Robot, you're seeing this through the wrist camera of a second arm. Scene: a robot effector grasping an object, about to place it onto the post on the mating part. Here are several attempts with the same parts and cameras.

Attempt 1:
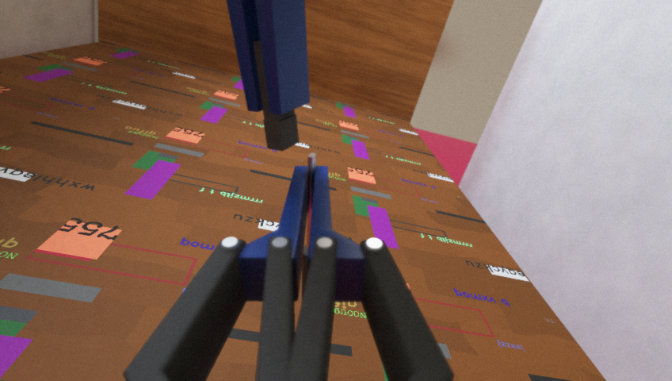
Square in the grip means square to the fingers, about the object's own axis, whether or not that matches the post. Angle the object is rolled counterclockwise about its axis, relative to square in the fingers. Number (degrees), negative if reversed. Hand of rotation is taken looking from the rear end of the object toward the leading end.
0
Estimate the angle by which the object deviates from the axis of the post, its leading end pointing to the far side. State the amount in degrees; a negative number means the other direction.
+2
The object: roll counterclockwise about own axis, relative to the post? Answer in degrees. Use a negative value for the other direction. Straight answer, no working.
-20
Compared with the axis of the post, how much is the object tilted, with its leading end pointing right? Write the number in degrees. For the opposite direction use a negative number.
+6

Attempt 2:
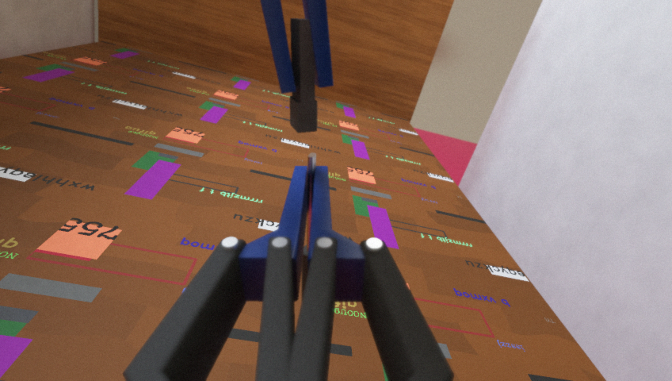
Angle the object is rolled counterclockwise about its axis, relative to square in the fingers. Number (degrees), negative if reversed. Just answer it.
+12
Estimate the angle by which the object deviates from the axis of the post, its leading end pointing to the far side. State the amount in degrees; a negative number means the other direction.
+2
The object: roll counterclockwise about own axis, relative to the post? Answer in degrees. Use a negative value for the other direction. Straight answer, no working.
+32
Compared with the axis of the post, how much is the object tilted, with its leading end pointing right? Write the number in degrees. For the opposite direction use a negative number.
+1

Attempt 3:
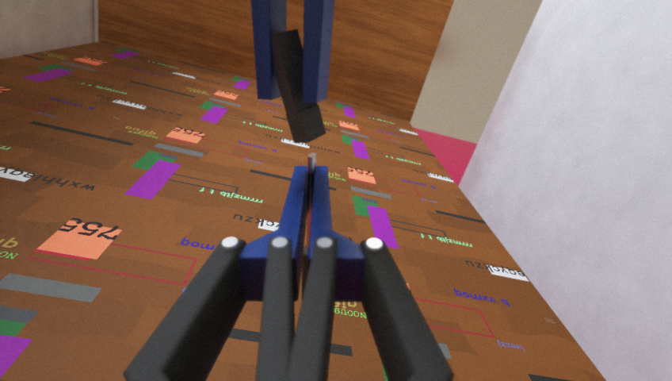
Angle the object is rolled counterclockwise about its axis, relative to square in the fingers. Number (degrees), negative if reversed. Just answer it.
-27
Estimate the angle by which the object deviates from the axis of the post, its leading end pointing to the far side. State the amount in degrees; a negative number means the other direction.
-4
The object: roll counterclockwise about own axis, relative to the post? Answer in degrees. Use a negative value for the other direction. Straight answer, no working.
-27
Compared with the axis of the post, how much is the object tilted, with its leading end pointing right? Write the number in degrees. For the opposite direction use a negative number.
+16

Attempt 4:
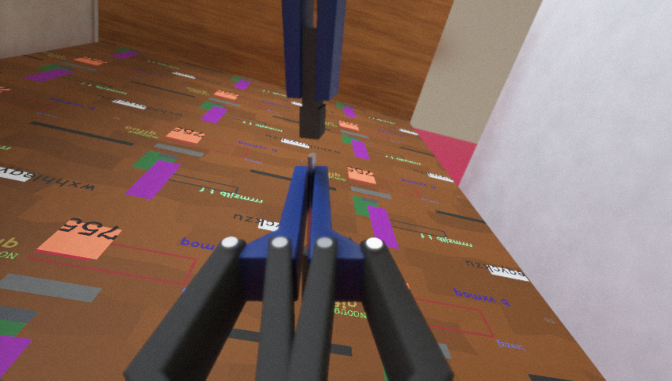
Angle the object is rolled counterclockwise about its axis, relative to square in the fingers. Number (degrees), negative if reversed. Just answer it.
0
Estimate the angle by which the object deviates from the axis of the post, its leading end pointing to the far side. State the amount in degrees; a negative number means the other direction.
0
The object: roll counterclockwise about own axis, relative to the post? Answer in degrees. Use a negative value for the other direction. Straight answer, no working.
0
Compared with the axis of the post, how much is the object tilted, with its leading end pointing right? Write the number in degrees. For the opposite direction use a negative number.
0

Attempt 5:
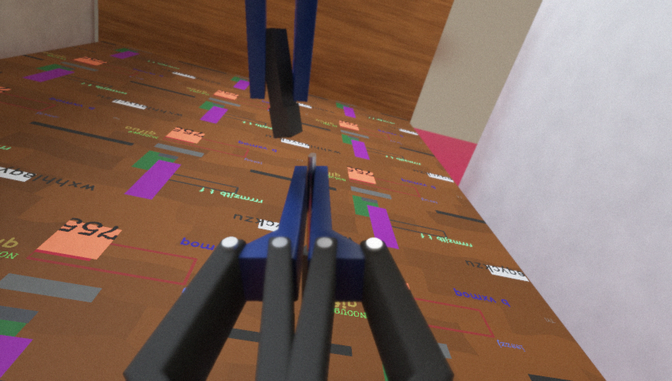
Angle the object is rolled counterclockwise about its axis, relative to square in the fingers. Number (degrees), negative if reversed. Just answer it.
-29
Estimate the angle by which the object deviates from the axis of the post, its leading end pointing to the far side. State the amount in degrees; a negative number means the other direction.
-5
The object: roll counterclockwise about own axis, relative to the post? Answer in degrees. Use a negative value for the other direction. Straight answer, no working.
-9
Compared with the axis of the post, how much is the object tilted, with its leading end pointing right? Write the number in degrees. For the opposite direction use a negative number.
+8
